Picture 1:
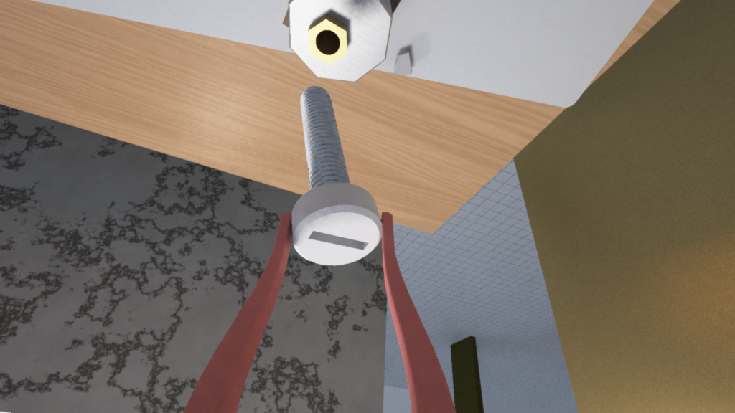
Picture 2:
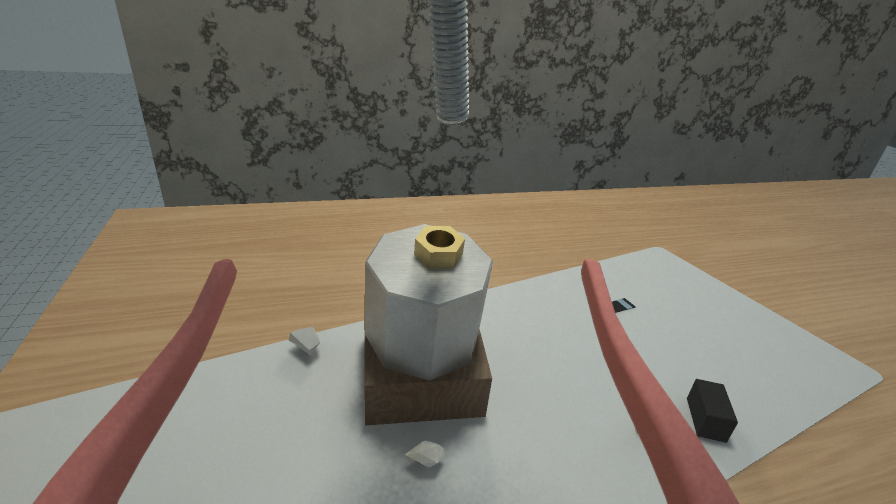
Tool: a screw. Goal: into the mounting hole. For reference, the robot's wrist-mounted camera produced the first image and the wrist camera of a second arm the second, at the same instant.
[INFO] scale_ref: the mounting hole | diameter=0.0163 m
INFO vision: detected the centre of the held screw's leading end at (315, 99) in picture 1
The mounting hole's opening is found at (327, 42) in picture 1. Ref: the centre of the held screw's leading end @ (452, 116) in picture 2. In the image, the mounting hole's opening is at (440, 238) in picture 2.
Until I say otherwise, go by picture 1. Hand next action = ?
Tilt the screw's rear end 10 deg left and 3 deg to the far side, pivoting on its tip. Move the screw 2 mm to the near side. Then guide it straight in.
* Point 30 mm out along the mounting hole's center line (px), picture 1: (323, 62)
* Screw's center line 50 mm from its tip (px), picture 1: (325, 157)
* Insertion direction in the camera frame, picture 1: [0.00, -0.71, 0.70]
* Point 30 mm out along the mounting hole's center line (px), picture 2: (445, 192)
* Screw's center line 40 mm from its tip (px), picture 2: (448, 27)
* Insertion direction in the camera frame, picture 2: [-0.10, 0.78, 0.61]
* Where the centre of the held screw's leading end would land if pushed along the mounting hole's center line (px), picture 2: (439, 235)
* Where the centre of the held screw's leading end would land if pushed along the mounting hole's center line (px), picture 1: (326, 46)

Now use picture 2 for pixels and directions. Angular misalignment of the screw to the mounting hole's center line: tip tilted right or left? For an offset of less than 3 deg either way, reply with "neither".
Right

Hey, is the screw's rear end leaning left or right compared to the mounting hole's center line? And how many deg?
Left, 8 deg
